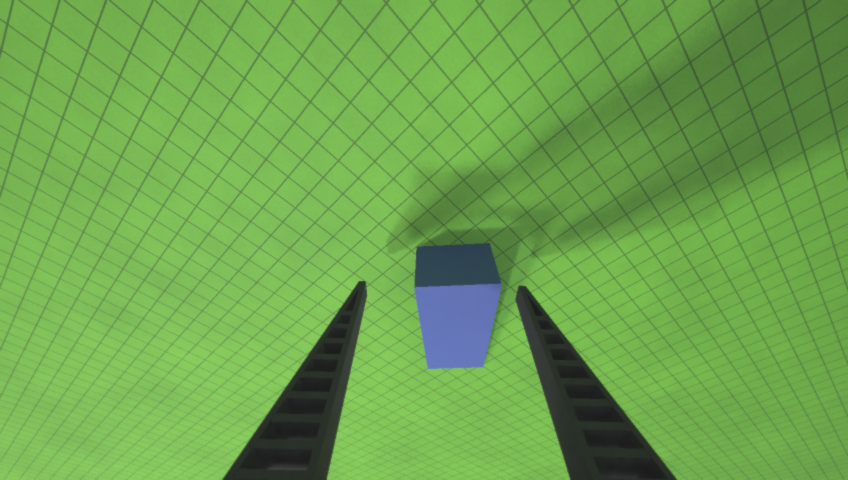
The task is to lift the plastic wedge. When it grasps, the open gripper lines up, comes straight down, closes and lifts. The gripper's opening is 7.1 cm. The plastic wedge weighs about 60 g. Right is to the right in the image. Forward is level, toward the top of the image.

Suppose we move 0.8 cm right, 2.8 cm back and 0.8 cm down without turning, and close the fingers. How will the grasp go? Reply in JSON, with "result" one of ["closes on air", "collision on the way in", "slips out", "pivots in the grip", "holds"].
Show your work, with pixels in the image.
Open fingertips: [389, 317] and [520, 320]
Their height above the table: 1.6 cm
Way in: clear.
The fingers overlap it by 0.7 cm from their tips.
Width at the pads: 3.8 cm
Once gripped, the pads press on it about 5° from head-on.
Weight: about 60 g
Center of mass: [455, 310], 0.2 cm horizontally from the middle of where it's gripped
The pads can hold that.
Answer: {"result": "holds"}

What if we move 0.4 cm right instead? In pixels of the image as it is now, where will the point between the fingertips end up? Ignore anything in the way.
[449, 290]

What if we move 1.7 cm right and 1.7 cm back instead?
[475, 315]

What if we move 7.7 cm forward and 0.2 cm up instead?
[449, 121]
